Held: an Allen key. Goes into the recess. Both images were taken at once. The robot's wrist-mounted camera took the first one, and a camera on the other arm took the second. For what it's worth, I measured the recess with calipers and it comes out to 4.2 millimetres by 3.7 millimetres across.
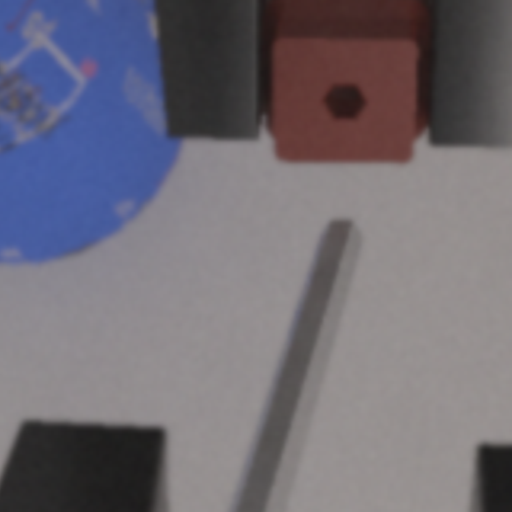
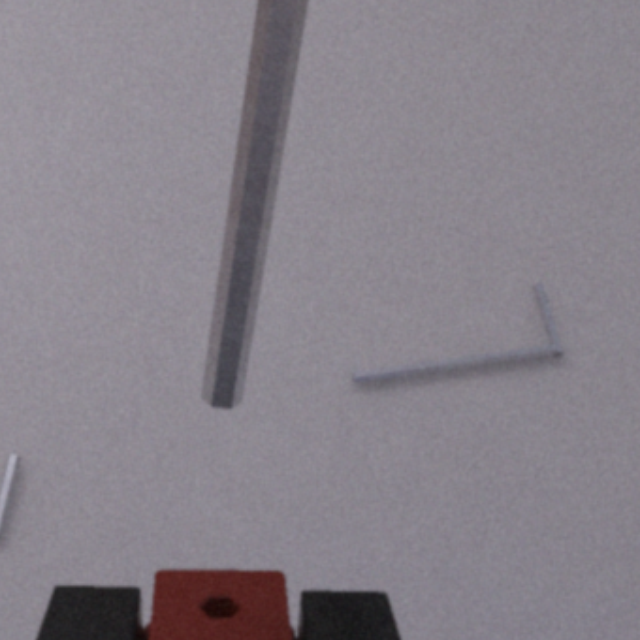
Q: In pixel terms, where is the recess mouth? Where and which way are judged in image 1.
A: (344, 102)
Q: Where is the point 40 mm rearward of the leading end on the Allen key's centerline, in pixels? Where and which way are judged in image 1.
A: (261, 496)
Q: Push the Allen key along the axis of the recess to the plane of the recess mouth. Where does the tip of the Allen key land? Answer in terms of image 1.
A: (346, 135)
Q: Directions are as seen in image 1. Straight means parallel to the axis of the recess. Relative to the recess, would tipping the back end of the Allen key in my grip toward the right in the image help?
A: Yes
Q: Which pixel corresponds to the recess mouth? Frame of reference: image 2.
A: (220, 605)
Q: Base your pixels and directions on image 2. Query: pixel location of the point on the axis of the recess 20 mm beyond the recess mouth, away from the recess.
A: (223, 432)
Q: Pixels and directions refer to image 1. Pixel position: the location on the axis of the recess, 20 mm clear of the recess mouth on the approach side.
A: (340, 192)
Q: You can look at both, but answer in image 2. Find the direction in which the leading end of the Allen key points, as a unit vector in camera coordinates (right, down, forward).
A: [-0.14, 0.85, 0.50]
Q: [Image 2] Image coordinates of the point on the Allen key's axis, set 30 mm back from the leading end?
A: (272, 70)
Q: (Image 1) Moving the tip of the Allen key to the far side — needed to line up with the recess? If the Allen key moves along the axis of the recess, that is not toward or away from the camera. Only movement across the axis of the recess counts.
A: No
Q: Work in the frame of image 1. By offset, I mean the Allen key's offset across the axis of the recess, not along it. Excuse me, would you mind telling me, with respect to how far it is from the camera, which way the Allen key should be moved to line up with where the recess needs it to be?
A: Nearer the camera
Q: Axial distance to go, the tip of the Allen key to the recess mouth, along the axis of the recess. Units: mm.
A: 21.4 mm
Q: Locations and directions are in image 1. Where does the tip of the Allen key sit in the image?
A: (342, 235)
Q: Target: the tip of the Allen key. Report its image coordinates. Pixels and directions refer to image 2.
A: (220, 402)
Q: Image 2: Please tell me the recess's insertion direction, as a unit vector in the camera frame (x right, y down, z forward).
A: [-0.02, 0.86, 0.51]
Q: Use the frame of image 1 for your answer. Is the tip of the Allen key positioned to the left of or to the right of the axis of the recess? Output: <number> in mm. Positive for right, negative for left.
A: 0.3
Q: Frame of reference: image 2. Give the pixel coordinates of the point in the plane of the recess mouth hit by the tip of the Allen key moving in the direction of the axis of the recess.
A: (217, 586)
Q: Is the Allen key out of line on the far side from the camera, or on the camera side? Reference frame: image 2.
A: On the far side from the camera, 3.6 mm.
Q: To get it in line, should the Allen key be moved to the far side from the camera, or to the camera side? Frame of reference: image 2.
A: To the camera side, 3.6 mm.
